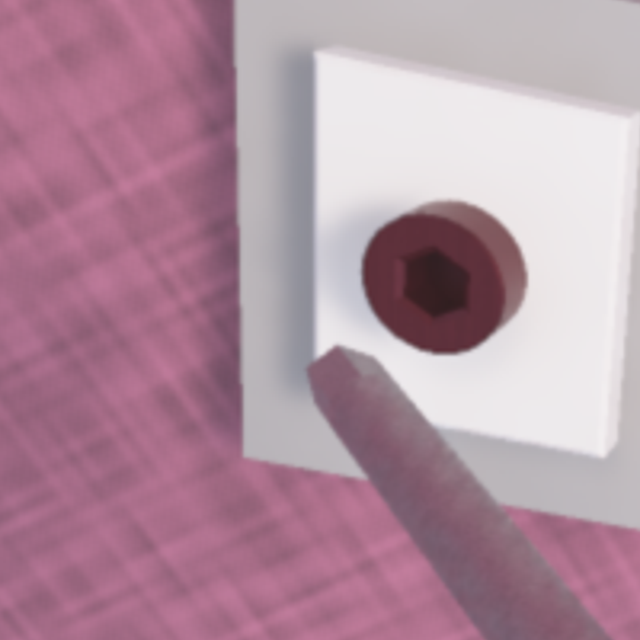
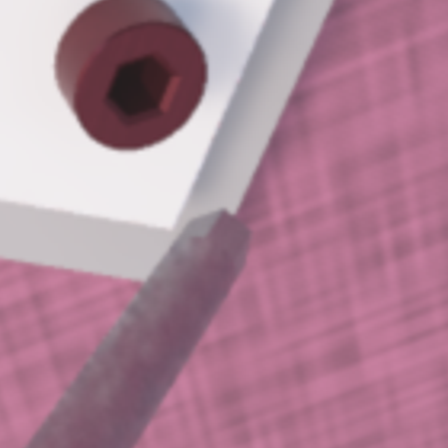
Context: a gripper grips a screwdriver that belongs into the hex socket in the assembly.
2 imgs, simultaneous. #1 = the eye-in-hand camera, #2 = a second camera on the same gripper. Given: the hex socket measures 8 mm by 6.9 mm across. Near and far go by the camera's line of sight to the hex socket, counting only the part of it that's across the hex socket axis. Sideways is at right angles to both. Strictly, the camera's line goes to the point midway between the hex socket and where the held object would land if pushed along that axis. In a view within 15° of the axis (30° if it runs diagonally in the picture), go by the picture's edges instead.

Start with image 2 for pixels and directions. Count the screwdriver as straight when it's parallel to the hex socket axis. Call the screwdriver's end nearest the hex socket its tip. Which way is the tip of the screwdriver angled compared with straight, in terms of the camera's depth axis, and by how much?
Away from the camera, 27°
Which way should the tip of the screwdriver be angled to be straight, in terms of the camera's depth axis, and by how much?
Toward the camera, 27°
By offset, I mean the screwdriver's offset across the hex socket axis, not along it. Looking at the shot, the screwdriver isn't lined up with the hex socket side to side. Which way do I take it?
Right
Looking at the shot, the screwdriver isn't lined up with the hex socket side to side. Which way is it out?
Left
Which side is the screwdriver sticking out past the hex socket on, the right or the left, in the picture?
left
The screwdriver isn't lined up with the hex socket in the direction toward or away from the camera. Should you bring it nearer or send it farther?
Farther
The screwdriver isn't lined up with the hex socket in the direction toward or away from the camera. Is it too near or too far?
Too near
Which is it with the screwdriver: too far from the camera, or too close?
Too close to the camera, 3 mm.
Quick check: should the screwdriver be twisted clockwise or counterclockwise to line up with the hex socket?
clockwise
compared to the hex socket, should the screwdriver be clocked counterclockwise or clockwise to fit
clockwise
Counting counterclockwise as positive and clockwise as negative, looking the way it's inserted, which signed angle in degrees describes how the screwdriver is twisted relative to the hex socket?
12°
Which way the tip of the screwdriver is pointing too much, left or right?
It points too much to the right.
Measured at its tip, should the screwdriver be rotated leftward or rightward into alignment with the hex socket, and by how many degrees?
Leftward, 19°
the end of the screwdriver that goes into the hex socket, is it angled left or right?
right
